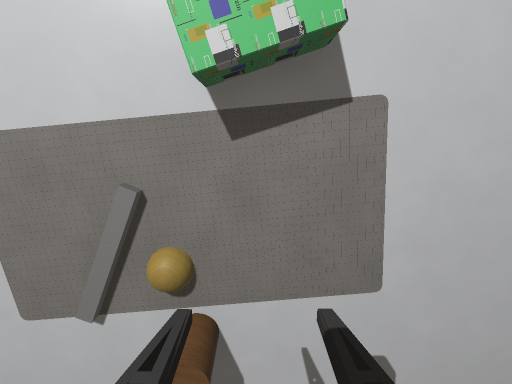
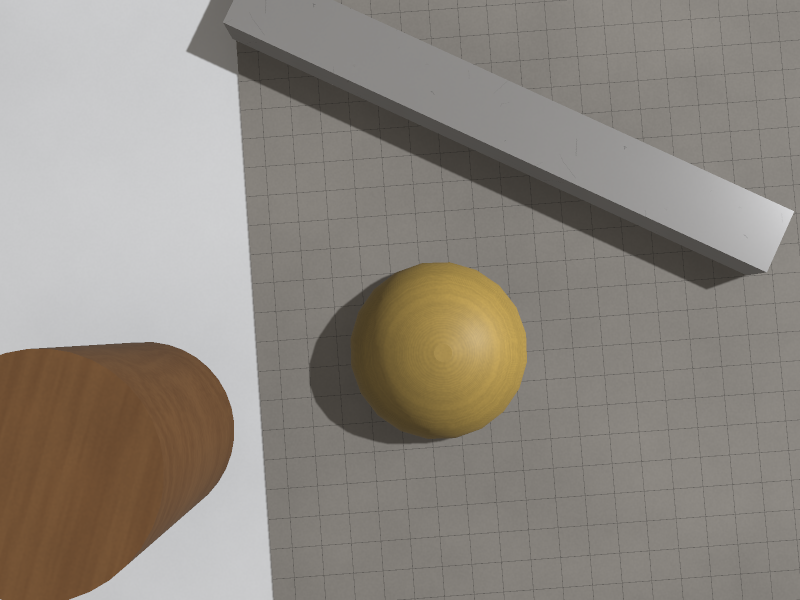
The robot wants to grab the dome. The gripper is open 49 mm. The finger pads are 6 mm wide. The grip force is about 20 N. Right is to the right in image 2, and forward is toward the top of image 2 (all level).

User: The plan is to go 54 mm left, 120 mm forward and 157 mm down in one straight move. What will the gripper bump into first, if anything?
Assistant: Nothing
